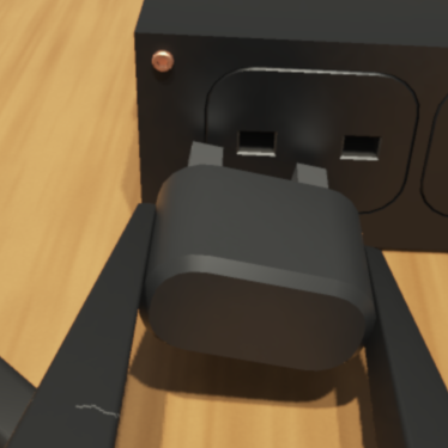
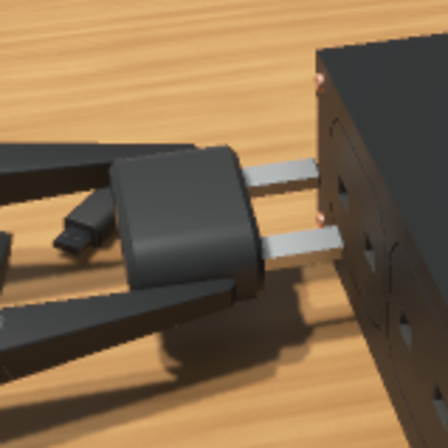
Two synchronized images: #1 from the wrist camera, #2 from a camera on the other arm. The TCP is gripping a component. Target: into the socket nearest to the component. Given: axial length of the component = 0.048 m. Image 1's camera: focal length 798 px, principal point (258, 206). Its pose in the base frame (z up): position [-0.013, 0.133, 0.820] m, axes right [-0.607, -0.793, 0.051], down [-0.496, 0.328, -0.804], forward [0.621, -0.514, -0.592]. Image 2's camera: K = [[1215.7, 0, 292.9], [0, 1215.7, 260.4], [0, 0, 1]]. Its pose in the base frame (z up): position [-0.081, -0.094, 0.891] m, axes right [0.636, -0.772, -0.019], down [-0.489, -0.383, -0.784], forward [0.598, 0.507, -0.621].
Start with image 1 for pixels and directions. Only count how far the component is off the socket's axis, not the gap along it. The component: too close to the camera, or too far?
Too far
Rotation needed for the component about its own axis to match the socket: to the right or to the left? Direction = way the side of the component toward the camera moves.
Left
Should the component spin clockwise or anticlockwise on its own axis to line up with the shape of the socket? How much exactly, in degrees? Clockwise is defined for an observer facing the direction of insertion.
Anticlockwise, 11 degrees
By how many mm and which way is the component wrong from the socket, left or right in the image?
10.8 mm left
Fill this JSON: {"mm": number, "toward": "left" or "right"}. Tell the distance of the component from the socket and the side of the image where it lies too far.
{"mm": 10.8, "toward": "left"}
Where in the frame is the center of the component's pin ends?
(257, 161)
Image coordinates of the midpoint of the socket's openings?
(308, 145)
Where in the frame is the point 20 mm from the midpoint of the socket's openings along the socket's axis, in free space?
(314, 201)
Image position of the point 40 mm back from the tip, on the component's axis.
(257, 291)
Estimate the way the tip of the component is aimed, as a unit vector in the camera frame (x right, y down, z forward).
[0.00, -0.59, 0.81]
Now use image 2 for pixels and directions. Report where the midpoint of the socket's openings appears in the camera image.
(355, 221)
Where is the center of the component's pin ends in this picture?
(329, 206)
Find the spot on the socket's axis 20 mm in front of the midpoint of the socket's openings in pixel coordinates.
(266, 235)
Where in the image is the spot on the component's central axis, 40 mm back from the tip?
(154, 232)
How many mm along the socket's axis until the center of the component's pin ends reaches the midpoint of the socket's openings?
3.3 mm
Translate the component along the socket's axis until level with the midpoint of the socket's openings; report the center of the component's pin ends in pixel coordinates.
(343, 204)
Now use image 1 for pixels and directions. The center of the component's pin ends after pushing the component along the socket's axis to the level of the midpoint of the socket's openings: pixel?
(257, 153)
